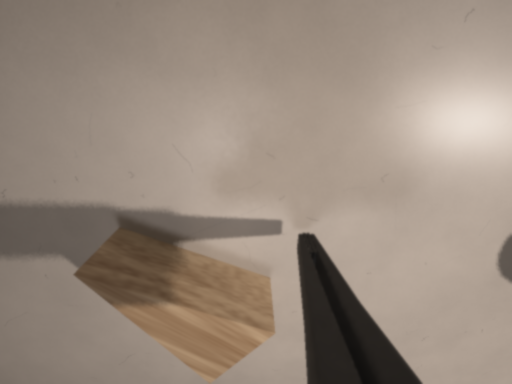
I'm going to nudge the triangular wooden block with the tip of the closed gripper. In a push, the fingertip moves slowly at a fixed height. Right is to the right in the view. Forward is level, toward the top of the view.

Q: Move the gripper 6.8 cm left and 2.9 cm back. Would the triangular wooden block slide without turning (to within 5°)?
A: No

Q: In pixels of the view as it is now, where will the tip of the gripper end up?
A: (174, 285)

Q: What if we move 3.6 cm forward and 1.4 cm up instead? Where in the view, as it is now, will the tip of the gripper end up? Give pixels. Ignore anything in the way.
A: (320, 181)

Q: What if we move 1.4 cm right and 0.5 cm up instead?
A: (336, 246)

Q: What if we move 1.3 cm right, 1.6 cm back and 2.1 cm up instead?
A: (341, 298)

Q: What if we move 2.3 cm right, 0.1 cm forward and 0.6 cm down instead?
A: (346, 231)
